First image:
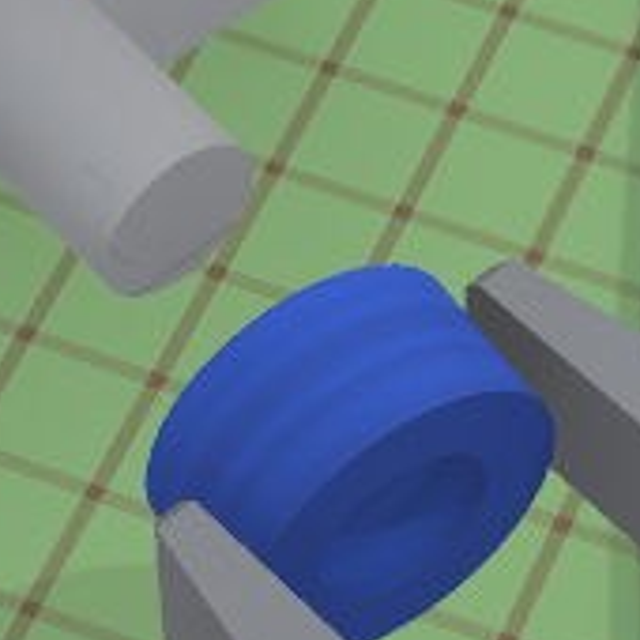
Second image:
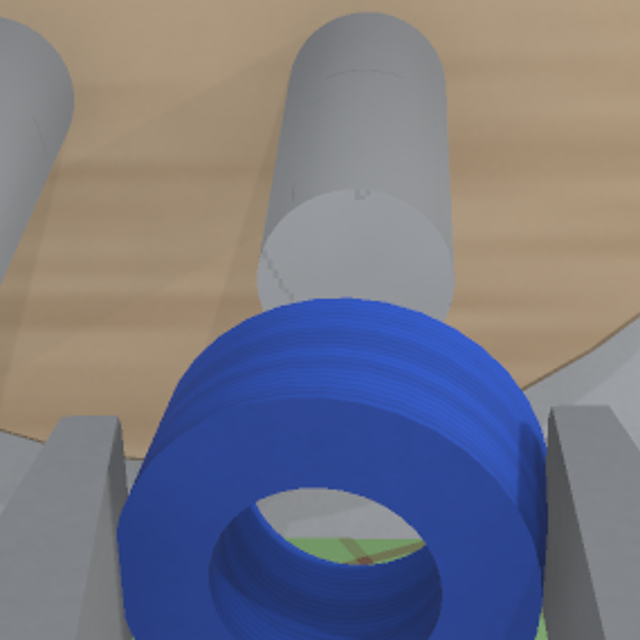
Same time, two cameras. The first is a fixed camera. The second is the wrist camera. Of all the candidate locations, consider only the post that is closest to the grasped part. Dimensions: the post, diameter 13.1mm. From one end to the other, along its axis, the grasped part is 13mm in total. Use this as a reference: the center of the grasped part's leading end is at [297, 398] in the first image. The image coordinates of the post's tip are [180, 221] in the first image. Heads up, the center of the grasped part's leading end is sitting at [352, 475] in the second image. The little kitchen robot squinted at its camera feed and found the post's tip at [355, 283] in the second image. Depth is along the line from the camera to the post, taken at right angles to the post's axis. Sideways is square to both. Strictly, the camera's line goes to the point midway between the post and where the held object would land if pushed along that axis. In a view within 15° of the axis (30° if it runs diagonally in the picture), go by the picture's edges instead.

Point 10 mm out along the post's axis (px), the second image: [351, 352]
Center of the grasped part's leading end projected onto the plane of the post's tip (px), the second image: [357, 383]
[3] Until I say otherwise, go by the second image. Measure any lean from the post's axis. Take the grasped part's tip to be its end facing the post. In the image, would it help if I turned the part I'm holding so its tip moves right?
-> No
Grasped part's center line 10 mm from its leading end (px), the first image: [381, 500]
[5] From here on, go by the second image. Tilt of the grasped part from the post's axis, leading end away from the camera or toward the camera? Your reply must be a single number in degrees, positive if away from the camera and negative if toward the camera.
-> -0.4
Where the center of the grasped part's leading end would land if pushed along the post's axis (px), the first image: [184, 286]
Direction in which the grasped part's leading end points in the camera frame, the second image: [0.15, -0.57, 0.81]
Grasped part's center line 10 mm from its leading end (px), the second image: [330, 563]
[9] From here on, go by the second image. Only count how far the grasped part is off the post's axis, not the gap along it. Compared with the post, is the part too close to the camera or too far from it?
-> Too far
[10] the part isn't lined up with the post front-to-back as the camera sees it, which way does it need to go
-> forward, toward the camera
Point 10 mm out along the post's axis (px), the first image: [273, 313]
